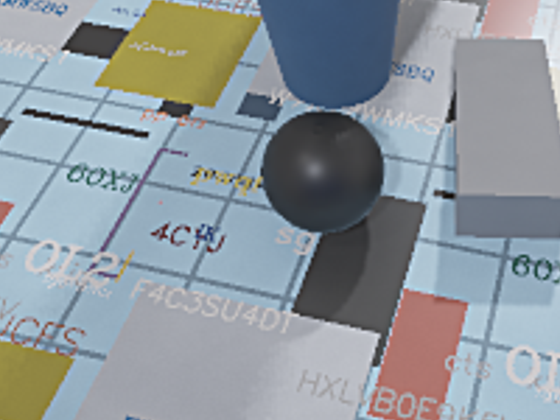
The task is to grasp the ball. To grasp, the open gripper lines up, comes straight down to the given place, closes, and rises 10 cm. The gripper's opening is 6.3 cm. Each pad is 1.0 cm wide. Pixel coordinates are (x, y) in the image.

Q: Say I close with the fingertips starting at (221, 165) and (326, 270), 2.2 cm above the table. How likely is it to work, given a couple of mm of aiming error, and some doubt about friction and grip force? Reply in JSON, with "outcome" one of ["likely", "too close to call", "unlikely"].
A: {"outcome": "unlikely"}
